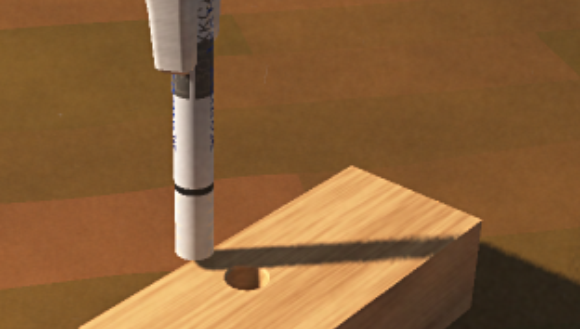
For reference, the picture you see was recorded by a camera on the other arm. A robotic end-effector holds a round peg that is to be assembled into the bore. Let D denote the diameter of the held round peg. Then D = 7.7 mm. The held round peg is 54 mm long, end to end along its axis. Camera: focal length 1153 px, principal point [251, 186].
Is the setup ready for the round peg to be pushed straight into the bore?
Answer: Not yet. Shift the round peg 10.4 mm to the right and 5.8 mm nearer to the camera. Then push it straight in.

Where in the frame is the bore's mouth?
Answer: [246, 277]

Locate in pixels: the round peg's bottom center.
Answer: [194, 250]

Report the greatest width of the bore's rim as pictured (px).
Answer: 41

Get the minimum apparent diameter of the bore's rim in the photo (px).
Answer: 24

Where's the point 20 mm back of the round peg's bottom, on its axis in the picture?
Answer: [193, 162]

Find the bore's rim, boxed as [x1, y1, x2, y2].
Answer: [226, 265, 267, 289]

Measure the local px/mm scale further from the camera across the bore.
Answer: 2.9

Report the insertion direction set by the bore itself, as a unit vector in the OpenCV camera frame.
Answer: [-0.01, 0.86, 0.50]

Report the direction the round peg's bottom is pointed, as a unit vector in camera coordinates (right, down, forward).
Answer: [-0.01, 0.88, 0.48]

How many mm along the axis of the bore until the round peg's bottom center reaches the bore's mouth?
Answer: 2.6 mm

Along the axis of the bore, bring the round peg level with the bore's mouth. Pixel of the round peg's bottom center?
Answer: [195, 260]
